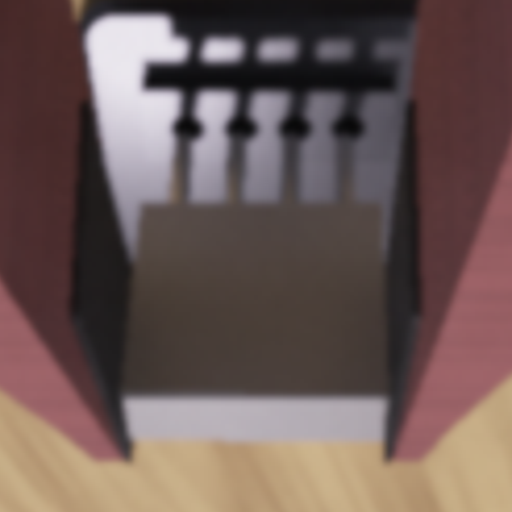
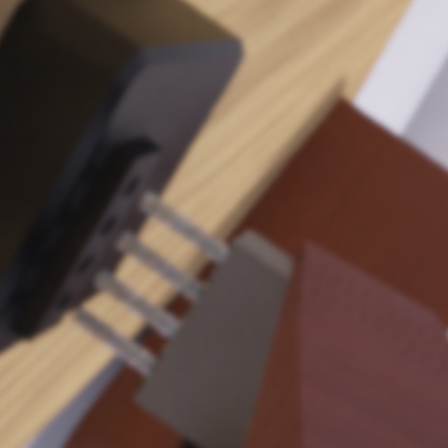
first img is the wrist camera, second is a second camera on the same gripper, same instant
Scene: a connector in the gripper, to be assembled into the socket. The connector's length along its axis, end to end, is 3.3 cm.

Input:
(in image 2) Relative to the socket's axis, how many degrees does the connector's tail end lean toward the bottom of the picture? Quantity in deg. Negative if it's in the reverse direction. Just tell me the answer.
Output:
1
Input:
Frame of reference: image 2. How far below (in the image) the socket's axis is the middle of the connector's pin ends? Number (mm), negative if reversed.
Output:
0.2
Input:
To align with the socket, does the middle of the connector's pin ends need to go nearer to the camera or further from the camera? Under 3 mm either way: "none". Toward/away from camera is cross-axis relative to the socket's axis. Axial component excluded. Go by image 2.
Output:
none
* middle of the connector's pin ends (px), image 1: (264,143)
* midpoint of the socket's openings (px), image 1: (268,128)
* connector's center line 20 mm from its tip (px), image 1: (259,302)
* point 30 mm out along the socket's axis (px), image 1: (263,377)
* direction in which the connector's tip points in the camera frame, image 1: [0.01, -0.81, 0.58]
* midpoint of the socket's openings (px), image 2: (97,246)
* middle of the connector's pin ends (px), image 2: (110,257)
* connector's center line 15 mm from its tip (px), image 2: (223,337)
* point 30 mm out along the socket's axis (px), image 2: (327,404)
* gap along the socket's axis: 1.8 mm
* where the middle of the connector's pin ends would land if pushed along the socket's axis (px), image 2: (96,248)
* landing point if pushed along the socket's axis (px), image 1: (264,130)
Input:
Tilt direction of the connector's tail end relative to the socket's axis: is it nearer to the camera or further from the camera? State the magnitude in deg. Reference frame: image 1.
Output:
0°
